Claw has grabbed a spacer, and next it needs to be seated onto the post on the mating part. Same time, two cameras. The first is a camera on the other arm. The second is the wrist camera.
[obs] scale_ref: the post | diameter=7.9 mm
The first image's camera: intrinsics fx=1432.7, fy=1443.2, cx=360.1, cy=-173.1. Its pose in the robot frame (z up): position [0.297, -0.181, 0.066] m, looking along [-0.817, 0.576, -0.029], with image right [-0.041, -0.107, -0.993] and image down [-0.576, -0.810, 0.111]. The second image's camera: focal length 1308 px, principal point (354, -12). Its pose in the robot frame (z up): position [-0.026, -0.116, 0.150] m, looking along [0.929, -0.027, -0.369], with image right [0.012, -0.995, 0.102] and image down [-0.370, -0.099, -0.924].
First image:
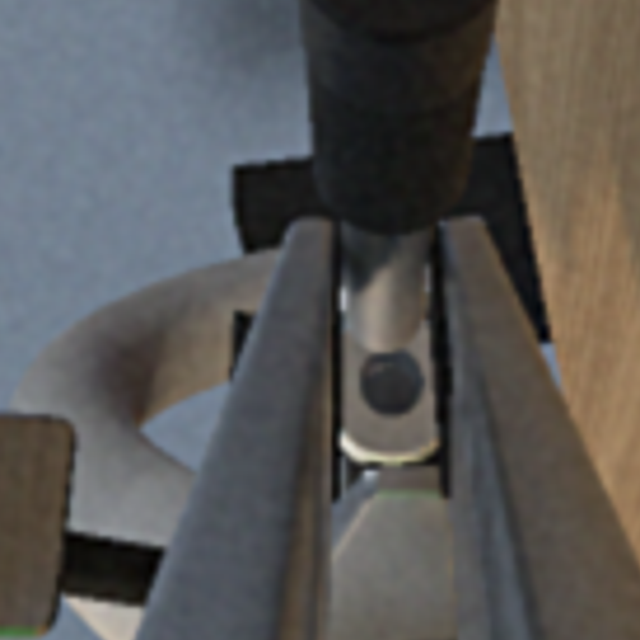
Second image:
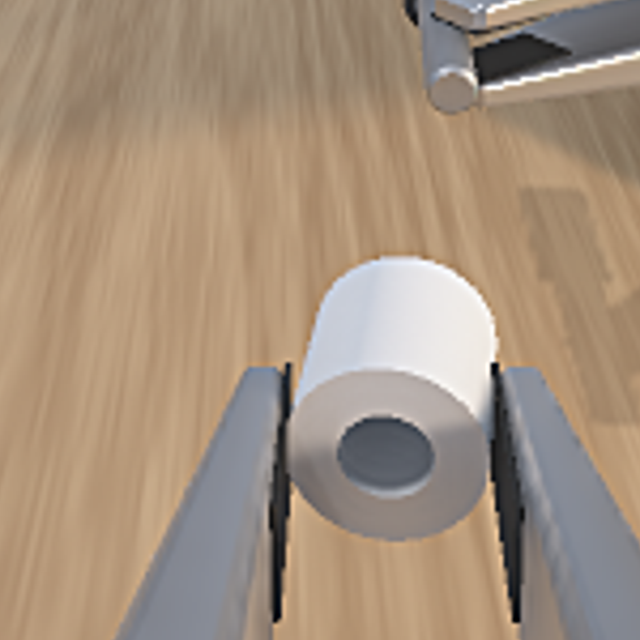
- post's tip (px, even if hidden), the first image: (383, 315)
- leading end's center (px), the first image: (391, 381)
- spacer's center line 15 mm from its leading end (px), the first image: (389, 395)
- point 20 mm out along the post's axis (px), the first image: (381, 369)
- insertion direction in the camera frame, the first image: [0.00, -0.58, -0.81]
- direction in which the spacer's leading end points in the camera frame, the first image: [0.00, -0.48, -0.88]
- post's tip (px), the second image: (452, 92)
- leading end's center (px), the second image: (405, 334)
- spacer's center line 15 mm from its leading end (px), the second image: (391, 425)
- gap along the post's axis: 59.1 mm
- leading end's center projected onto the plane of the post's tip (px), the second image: (394, 104)
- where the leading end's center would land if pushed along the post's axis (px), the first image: (401, 231)
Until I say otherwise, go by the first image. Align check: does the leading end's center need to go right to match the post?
no
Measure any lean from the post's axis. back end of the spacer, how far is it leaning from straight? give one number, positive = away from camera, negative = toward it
+7°
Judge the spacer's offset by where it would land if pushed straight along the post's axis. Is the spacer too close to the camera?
No.
